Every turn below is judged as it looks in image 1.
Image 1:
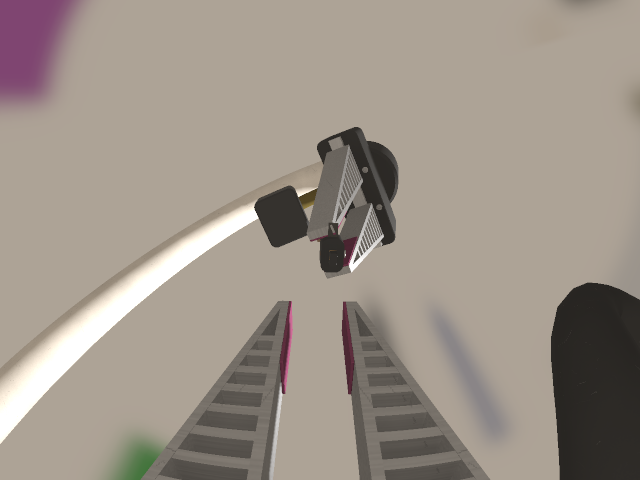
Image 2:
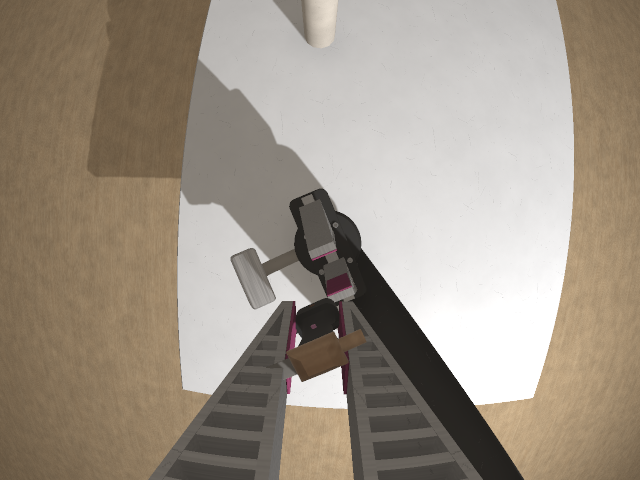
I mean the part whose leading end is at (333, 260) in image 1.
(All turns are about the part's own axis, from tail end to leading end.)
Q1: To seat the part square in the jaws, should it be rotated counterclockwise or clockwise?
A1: Counterclockwise
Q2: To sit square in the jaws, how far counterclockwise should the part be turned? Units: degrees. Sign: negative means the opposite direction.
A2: 25
